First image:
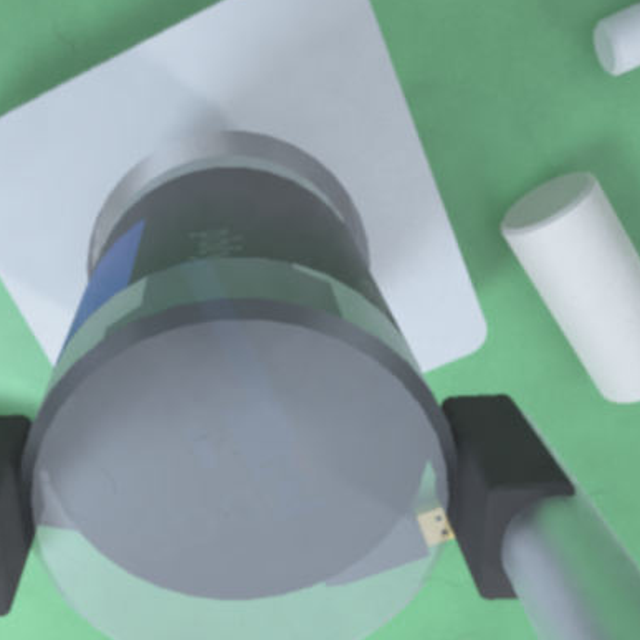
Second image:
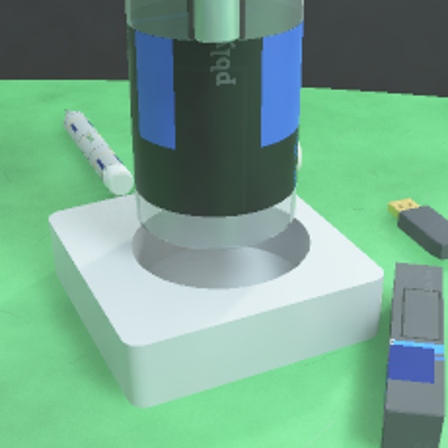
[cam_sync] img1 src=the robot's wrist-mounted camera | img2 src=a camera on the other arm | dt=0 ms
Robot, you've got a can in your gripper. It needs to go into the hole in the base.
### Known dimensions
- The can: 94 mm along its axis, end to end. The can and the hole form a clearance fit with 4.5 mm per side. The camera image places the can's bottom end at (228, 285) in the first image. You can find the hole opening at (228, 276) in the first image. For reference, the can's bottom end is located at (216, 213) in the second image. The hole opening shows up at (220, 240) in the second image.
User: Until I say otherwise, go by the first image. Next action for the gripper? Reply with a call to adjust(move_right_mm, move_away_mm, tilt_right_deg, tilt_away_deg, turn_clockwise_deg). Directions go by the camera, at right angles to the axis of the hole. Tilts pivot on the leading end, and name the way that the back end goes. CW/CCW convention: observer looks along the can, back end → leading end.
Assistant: adjust(0.1, 1.6, 0, -1, 0)
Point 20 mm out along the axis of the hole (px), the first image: (229, 304)
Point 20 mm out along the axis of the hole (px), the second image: (219, 192)
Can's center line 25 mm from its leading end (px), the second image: (215, 151)
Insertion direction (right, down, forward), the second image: [0.00, 0.81, 0.59]
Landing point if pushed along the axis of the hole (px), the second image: (216, 240)
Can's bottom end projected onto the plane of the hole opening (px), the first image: (227, 270)
